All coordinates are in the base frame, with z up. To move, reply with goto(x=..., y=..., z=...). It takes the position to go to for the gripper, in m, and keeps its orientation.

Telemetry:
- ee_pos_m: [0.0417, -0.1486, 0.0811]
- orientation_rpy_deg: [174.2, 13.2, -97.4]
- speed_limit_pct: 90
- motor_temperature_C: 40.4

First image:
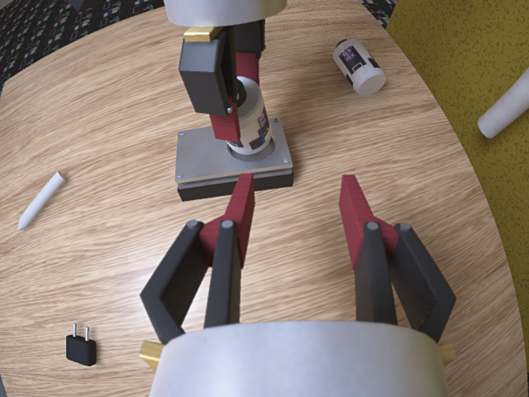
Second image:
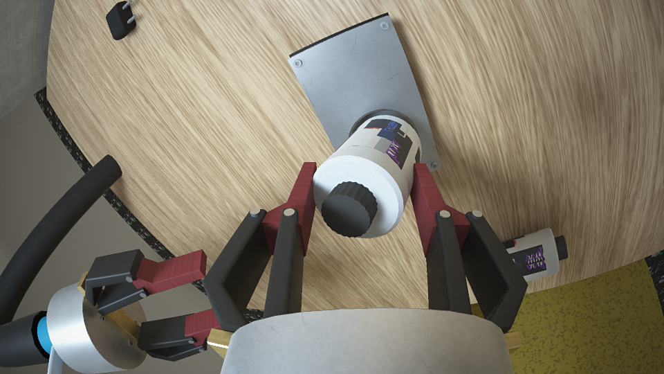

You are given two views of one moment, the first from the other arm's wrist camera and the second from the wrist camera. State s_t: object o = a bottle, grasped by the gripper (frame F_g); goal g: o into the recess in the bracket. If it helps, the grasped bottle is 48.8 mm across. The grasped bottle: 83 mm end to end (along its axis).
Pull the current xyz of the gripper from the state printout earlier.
[0.0417, -0.1486, 0.0811]
